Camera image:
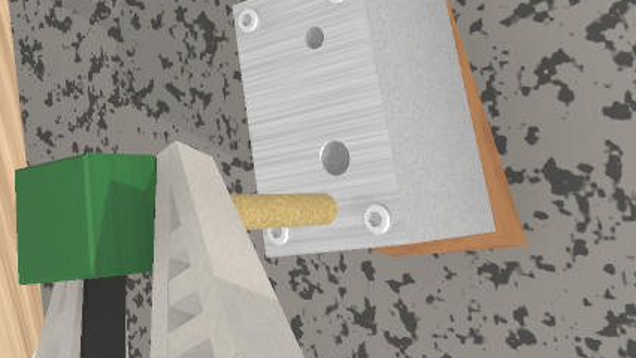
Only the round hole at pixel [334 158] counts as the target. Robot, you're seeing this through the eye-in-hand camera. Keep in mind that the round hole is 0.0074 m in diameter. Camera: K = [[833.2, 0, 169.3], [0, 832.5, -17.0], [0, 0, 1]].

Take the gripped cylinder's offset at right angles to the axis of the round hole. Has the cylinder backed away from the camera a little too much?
No

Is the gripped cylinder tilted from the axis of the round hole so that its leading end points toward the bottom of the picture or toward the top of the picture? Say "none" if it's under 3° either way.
none

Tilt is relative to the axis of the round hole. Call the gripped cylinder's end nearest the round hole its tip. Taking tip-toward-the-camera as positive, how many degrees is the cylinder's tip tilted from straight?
-2 degrees

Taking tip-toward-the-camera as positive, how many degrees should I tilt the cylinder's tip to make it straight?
2 degrees

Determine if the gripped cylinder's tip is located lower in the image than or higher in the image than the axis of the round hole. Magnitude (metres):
Lower, 0.0103 m

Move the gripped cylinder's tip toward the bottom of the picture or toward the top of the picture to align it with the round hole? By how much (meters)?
Up, 0.0103 m

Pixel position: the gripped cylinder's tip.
(325, 208)

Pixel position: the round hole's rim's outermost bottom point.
(336, 175)

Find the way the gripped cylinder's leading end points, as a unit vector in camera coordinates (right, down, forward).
[0.68, 0.17, 0.71]

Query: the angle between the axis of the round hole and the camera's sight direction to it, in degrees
34°

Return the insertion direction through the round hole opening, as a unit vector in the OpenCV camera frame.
[0.71, 0.14, 0.69]

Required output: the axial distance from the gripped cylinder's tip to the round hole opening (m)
0.0124 m

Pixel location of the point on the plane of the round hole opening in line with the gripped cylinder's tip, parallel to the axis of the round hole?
(358, 206)

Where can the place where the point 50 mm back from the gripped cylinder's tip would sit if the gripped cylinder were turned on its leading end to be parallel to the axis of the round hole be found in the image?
(145, 222)
